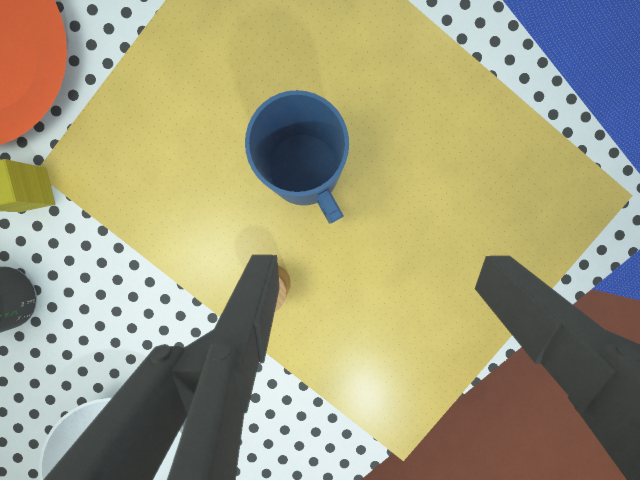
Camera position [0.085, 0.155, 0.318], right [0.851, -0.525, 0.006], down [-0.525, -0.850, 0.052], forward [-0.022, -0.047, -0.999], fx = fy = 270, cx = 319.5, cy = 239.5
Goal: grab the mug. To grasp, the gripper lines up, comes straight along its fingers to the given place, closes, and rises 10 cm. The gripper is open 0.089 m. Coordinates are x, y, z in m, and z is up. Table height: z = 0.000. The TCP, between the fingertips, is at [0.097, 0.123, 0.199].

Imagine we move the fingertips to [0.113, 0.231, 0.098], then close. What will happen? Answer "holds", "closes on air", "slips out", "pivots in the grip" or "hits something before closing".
holds

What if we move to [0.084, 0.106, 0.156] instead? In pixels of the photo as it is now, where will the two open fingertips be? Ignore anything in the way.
[285, 294] and [431, 295]

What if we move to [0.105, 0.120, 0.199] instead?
[298, 269] and [498, 270]

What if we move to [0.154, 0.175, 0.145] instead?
[325, 141] and [466, 142]

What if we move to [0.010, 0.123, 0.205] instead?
[104, 380] and [312, 380]

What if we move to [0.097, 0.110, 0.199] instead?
[294, 297] and [494, 297]

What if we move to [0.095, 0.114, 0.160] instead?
[293, 275] and [444, 276]

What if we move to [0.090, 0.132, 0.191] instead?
[259, 261] and [447, 261]

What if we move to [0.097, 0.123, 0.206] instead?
[277, 276] and [489, 277]
